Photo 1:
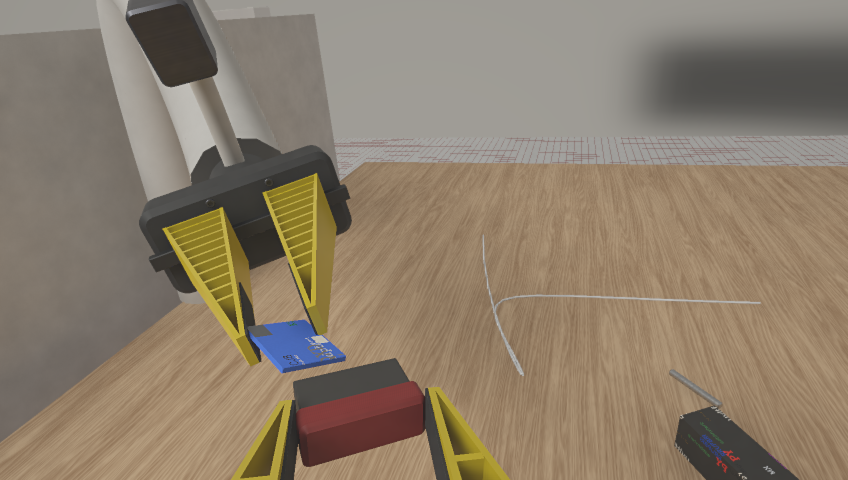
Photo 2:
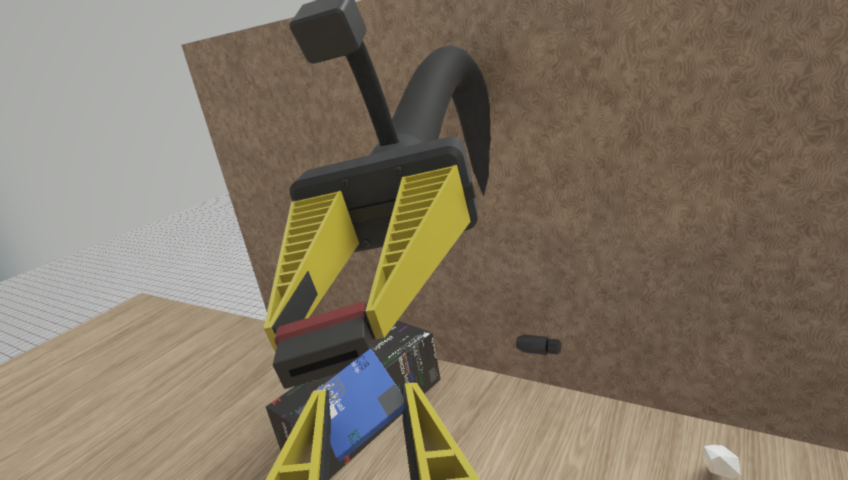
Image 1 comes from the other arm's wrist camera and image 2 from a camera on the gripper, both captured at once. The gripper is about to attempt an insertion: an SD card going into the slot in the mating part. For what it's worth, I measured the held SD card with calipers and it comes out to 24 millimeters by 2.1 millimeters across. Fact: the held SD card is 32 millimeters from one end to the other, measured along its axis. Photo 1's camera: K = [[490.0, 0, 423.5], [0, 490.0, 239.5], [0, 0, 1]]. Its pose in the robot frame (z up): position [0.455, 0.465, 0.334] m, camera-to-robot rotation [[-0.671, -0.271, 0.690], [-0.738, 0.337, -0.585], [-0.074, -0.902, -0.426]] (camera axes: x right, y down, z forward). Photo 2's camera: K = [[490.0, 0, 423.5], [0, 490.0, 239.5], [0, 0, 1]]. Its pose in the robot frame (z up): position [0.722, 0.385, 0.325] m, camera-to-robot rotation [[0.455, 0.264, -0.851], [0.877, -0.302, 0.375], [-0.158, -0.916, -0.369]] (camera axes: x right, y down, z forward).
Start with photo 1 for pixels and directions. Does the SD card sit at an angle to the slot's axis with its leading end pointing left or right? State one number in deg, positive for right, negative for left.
17
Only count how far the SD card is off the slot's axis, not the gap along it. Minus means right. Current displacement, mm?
7.3 mm
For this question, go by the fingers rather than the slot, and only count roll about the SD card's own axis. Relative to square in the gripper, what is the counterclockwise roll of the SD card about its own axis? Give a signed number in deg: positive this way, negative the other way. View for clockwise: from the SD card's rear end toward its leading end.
30
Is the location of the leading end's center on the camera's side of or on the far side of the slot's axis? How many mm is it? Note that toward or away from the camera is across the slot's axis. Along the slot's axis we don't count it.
Camera's side, 3.7 mm
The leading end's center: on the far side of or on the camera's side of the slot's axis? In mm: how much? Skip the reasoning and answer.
Camera's side, 3.7 mm
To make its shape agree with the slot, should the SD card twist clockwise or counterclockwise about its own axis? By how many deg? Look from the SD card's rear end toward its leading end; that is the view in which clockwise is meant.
Clockwise, 14°
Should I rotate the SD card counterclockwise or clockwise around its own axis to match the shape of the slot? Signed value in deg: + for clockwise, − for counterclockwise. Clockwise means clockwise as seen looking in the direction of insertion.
14
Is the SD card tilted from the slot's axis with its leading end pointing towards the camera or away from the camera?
Away
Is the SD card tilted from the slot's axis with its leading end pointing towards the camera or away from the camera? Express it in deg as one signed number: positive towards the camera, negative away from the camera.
-4
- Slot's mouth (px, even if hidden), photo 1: (347, 383)
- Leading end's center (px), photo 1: (315, 364)
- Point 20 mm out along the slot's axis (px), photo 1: (333, 350)
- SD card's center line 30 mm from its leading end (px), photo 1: (278, 327)
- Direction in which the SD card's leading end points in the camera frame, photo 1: [0.64, 0.29, -0.71]
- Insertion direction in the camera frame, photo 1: [0.38, 0.34, -0.86]
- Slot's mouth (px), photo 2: (323, 363)
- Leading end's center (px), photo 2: (342, 372)
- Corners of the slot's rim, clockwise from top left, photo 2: (288, 370), (356, 349), (359, 356), (291, 377)
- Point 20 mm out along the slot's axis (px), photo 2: (320, 401)
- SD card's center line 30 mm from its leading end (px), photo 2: (371, 426)
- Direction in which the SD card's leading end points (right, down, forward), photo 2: [-0.41, -0.27, 0.87]
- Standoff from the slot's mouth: 11.4 mm
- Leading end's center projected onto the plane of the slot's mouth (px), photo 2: (343, 352)
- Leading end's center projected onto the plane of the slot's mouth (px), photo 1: (322, 384)
